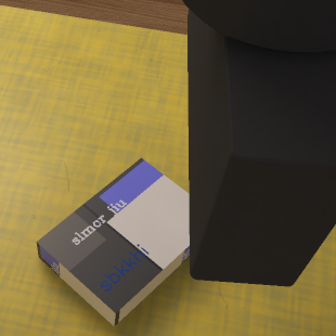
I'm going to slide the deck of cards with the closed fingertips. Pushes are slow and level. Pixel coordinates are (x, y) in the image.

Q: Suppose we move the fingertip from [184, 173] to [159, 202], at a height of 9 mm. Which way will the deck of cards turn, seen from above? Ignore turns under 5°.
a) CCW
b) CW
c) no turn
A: c
